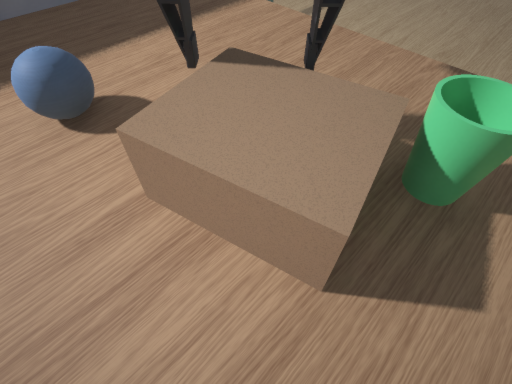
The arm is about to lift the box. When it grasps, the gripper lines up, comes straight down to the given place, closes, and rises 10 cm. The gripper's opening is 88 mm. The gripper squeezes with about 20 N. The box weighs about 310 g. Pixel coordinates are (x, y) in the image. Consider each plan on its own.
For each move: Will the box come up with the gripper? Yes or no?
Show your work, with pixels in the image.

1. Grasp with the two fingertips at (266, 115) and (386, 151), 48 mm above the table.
Way in: a finger hits the box at (262, 97).
Answer: No

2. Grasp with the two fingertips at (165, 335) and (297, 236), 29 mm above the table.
Way in: a finger hits the box at (295, 185).
Answer: No
